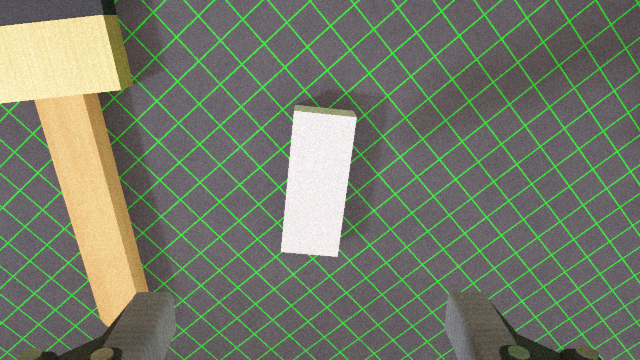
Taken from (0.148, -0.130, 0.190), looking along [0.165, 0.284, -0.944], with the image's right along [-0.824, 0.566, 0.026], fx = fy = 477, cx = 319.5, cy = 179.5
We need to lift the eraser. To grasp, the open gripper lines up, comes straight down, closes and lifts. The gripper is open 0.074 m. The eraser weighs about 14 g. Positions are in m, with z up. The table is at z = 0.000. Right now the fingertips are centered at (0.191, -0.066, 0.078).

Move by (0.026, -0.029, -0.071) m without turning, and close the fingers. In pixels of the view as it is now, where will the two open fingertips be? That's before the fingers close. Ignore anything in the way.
(124, 190) and (307, 191)

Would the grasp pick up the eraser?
No

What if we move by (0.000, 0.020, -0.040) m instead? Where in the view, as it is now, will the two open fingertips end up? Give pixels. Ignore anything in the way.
(239, 285) and (442, 284)

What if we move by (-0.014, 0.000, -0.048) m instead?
(240, 213) and (443, 214)

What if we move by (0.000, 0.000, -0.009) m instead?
(182, 294) and (437, 293)

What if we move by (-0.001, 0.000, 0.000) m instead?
(179, 309) and (449, 308)
